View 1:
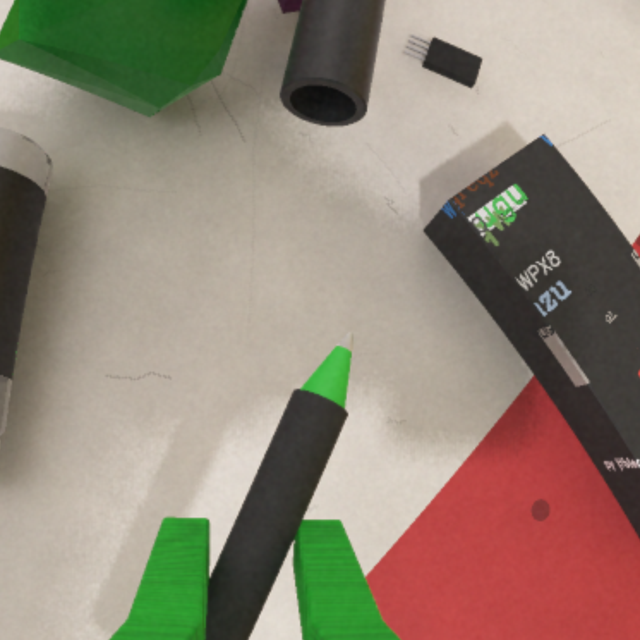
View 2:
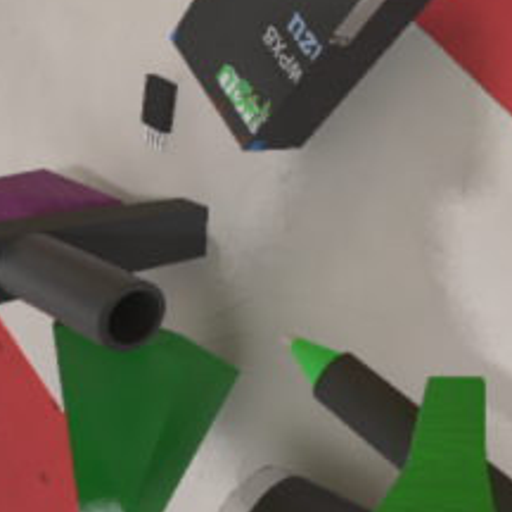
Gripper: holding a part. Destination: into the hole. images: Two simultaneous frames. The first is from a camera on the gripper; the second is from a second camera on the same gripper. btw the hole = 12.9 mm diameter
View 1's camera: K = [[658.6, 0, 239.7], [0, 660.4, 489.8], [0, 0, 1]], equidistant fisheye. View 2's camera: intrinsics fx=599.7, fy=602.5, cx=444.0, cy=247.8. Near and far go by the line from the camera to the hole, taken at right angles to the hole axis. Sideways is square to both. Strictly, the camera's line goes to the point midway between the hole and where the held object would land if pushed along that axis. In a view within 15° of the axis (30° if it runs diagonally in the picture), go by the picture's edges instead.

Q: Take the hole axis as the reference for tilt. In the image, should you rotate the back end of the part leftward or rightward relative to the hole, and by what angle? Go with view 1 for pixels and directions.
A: Rightward, 12°
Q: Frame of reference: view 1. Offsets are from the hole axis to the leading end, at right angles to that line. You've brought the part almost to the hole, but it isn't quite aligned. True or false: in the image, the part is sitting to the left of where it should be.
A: False
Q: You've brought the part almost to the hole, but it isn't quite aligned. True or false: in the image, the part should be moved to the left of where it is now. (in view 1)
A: True
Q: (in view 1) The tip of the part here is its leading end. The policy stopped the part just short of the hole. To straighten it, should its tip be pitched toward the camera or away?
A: Its tip should be pitched toward the camera.
